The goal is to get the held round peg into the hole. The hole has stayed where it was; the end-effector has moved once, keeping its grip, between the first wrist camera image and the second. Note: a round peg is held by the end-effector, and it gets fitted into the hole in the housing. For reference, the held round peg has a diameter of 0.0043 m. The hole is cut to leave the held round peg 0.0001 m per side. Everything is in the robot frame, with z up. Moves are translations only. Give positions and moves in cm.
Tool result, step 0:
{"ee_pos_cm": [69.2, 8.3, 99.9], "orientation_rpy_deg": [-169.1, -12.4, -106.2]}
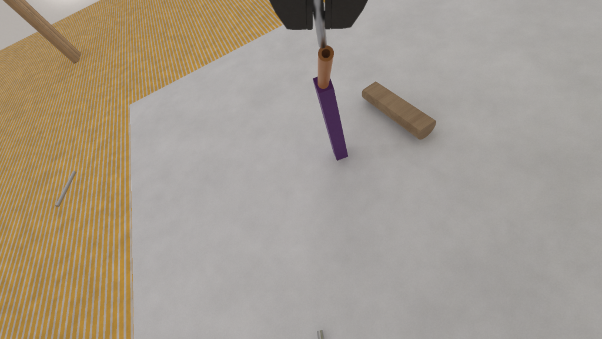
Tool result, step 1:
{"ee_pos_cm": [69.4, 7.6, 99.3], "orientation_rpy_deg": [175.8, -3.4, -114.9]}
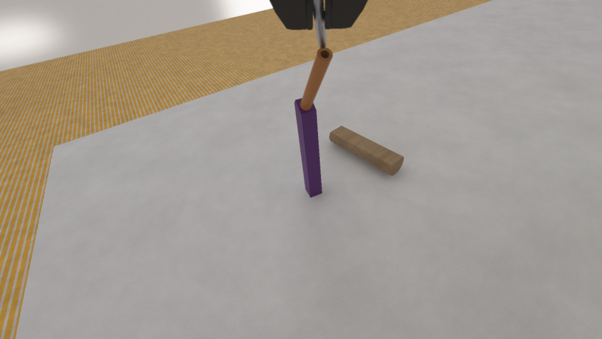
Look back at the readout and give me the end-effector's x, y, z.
[69.4, 7.6, 99.3]

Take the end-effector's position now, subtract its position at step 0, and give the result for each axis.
[0.2, -0.7, -0.6]
